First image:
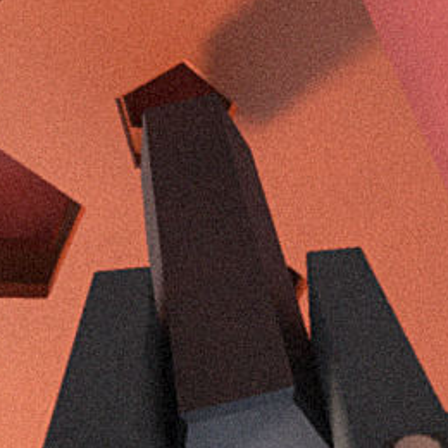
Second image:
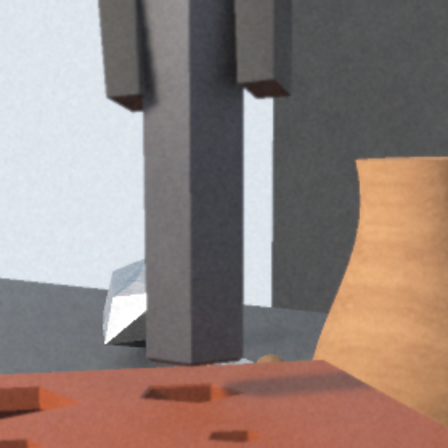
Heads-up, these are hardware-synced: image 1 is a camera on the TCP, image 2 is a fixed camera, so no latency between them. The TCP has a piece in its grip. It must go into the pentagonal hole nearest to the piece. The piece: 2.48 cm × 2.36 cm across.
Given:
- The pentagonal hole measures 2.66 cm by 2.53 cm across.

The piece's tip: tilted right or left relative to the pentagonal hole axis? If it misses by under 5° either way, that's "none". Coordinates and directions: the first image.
none
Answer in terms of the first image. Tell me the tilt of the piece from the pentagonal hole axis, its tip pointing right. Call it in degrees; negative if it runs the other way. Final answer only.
0
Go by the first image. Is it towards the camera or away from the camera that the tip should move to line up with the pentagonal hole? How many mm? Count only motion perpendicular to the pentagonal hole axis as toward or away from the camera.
Towards, 1.0 mm
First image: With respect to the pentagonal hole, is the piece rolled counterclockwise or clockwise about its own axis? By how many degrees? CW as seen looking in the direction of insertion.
Clockwise, 17°
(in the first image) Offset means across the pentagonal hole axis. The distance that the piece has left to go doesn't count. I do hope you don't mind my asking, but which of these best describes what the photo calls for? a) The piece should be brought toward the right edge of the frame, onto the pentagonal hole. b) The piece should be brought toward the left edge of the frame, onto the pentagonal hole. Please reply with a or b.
b
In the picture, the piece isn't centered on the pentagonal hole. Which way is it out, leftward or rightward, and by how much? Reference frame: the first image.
Rightward, 2.0 mm
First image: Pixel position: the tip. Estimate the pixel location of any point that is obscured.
(191,143)
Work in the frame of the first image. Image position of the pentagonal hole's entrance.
(177,123)
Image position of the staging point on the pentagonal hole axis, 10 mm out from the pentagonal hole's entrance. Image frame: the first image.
(181,143)
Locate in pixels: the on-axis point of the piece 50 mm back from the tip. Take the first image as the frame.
(217,274)
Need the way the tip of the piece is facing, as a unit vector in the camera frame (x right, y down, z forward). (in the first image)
[-0.17, -0.61, 0.77]
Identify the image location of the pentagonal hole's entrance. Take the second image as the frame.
(189,392)
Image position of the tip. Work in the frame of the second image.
(196,359)
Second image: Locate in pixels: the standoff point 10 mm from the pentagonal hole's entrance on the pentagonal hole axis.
(189,354)
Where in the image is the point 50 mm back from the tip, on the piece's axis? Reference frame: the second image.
(195,161)
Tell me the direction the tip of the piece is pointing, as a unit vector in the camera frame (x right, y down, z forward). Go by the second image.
[0.03, 0.97, 0.25]
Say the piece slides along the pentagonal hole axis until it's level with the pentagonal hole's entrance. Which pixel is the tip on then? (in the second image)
(196,393)
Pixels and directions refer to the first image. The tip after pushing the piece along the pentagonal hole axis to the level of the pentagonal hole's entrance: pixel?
(187,125)
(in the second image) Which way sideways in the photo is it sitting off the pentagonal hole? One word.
right
